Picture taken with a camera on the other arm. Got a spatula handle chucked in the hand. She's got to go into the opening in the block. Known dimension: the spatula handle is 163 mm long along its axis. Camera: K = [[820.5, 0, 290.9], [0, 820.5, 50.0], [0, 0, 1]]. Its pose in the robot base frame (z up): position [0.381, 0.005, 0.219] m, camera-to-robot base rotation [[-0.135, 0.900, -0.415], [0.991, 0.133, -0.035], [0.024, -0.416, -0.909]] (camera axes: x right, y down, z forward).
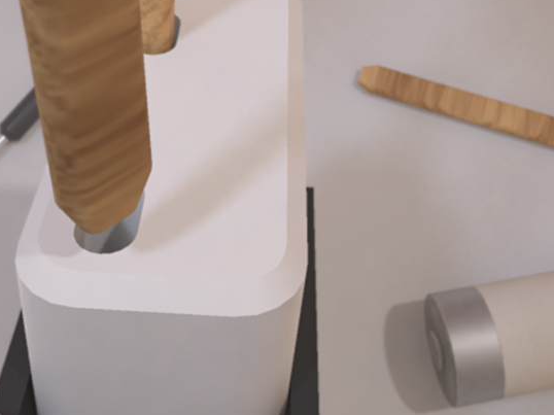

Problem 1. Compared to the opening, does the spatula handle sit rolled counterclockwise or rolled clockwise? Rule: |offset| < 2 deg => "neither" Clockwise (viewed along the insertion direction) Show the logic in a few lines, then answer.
Across its leading end, its midline runs from [82, 230] to [133, 199]
Matched to the opening, that would run from [102, 237] to [114, 192]
So it's rolled about 44° clockwise
Answer: Clockwise

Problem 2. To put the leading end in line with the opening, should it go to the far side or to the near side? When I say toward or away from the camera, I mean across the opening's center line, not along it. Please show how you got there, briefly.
Leading end at [108, 214], opening at [110, 212]
Gap along the axis ≈ 6.9 mm
Pushed straight in, it lands at [111, 268]
Its miss has a component of 56.0 px to the near side
Scale that way ≈ 8.02 px/mm
Offset = 56.0 / 8.02 = 7.0 mm
Answer: Far side

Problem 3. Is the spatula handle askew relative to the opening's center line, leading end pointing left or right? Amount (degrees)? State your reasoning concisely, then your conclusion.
Leading end at [108, 214]
20 mm back along its center line: [83, 18]
If it were straight, that would be at [98, 17]
The difference has a component of 14.9 px left
At about 14.31 px/mm, that's 14.9 / 14.31 = 1.0 mm
Its rear end leans asin(1.0 / 20) = 3° that way, so its leading end points right
Answer: 3 deg right

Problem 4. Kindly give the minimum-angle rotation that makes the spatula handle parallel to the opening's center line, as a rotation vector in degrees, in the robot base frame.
[-2, -1, -2]

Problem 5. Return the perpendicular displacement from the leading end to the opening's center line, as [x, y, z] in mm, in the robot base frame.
[-5.7, -2.0, -3.5]

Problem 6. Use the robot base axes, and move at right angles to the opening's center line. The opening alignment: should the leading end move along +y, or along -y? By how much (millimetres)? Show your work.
Move right ≈ 0.2 mm, along [-0.27, 0.95, -0.16]
Move to the far side ≈ 7.0 mm, along [-0.81, -0.31, -0.49]
y: 0.2 × 0.95 + 7.0 × -0.31 = -2.0 mm
Answer: 2.0 mm -y
